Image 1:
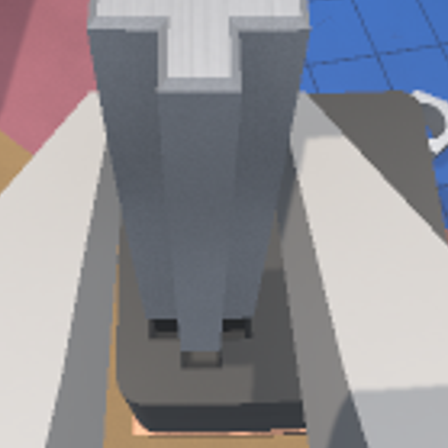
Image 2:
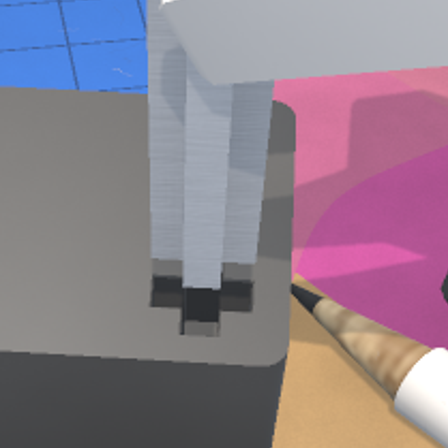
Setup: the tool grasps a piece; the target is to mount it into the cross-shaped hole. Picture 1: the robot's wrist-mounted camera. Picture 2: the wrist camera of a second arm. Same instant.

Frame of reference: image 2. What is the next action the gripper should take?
It's lined up and straight, so guide it straight in.
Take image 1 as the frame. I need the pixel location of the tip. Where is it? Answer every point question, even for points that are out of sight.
[199, 302]
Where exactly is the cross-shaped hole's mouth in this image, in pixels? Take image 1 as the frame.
[199, 321]
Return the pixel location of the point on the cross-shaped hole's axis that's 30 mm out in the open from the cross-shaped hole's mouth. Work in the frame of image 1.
[198, 274]
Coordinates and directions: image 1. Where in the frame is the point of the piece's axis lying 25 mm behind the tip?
[198, 257]
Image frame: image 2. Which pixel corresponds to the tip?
[204, 249]
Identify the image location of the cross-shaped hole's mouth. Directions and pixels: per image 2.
[202, 293]
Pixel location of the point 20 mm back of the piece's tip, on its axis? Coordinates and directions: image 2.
[207, 172]
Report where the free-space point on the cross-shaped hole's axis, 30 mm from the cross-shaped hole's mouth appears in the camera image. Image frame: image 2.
[207, 186]
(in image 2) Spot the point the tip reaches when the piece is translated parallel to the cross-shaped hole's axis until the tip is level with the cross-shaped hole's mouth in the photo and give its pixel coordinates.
[202, 293]
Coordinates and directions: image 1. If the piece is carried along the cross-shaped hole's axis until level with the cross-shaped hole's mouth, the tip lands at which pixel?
[199, 321]
